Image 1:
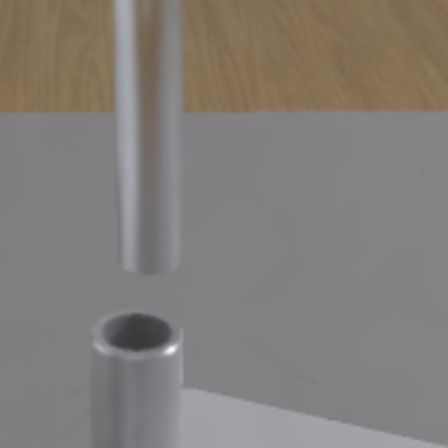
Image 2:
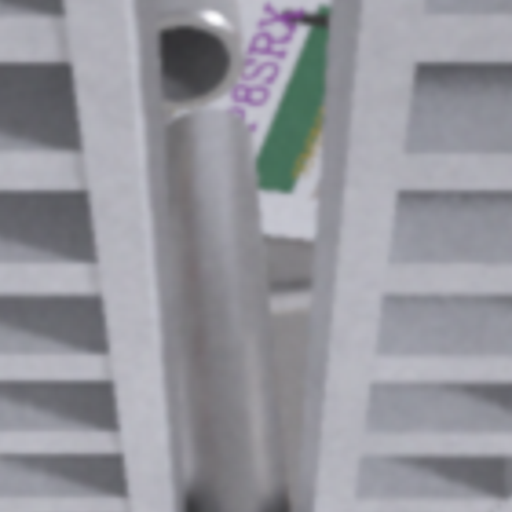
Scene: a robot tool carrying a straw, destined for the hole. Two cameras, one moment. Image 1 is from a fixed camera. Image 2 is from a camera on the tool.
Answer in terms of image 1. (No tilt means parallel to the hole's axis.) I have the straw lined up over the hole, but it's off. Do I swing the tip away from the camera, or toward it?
Away from the camera.

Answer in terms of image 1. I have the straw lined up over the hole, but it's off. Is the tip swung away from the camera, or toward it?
Toward the camera.
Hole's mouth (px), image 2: (180, 64)

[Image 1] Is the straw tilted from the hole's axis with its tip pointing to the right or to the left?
Right

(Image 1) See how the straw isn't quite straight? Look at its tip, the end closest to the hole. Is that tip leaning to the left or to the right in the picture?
Right
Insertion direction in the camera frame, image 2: [-0.10, -0.87, 0.47]
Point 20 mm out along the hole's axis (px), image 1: (137, 209)
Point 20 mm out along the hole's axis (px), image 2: (198, 212)
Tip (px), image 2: (206, 142)
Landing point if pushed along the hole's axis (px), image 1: (149, 331)
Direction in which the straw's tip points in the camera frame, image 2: [-0.06, -0.87, 0.49]
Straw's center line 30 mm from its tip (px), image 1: (147, 57)
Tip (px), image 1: (150, 259)
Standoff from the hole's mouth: 12 mm
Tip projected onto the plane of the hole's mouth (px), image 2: (195, 55)
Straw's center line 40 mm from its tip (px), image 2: (234, 484)
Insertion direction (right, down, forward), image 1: [-0.05, 0.87, 0.48]
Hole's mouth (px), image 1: (136, 332)
